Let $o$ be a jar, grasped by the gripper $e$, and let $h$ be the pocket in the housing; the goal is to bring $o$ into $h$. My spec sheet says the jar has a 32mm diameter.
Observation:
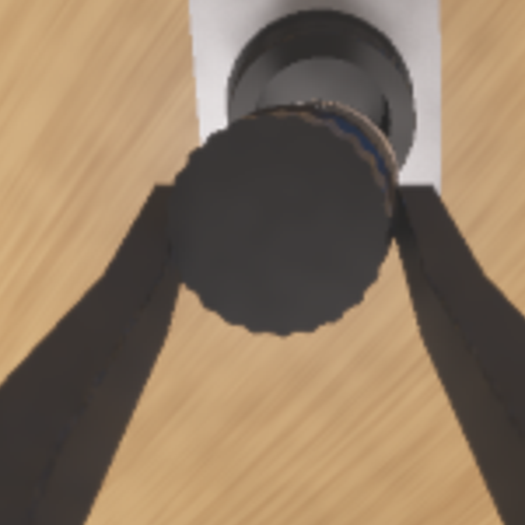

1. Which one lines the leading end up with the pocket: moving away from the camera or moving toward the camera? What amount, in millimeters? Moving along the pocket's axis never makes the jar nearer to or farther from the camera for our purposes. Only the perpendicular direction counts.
0.2 mm toward
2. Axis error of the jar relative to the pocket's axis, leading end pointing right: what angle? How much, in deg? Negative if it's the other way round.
6
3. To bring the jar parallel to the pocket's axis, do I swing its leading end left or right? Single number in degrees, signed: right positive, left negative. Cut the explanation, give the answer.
-6
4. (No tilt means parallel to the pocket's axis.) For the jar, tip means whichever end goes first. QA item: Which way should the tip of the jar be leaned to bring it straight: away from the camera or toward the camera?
The tip should be leaned 16° toward the camera.
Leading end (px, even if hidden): (320, 178)
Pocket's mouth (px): (322, 125)
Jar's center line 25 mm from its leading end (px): (305, 195)
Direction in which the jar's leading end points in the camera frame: [0.14, -0.02, 0.99]
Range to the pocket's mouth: 19.7 cm
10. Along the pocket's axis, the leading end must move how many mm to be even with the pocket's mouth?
Unclear from this far: roughly 31 to 51 mm. A closer look would help.
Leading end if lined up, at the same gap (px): (327, 177)
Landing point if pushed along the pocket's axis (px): (315, 126)
